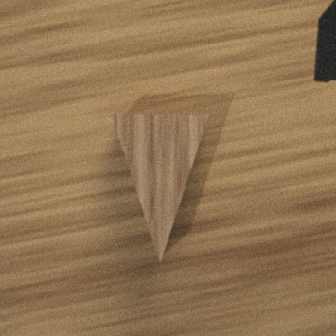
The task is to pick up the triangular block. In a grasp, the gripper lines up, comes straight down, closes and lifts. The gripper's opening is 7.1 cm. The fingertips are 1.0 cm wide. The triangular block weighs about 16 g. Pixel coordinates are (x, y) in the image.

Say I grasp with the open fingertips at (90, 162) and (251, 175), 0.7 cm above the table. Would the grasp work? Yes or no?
Yes
